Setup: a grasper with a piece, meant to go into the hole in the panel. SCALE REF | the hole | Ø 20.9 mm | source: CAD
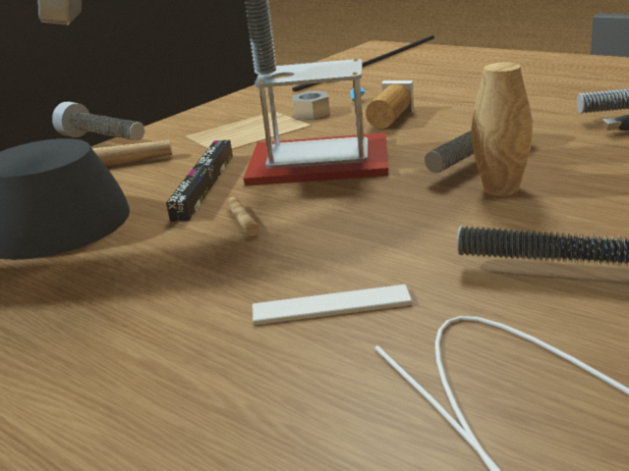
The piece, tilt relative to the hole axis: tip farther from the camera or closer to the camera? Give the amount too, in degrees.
Farther, 9 deg
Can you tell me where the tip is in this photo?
(265, 70)
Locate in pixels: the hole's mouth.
(282, 75)
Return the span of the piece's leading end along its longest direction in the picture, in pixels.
21 px
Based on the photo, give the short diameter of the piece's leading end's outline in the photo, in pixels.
8 px
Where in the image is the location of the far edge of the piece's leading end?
(265, 67)
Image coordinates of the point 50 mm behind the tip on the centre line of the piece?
(258, 14)
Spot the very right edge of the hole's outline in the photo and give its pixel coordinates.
(294, 73)
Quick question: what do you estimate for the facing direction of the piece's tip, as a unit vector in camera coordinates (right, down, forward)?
[0.08, 0.82, 0.57]
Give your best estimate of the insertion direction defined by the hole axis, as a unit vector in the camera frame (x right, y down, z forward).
[0.10, 0.90, 0.43]
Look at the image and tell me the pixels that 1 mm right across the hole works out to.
1.1
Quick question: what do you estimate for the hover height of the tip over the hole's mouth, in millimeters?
5.3 mm
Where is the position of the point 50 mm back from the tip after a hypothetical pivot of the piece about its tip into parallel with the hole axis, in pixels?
(258, 12)
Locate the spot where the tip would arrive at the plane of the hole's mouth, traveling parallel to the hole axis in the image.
(266, 76)
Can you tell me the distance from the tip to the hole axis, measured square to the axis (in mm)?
14.2 mm
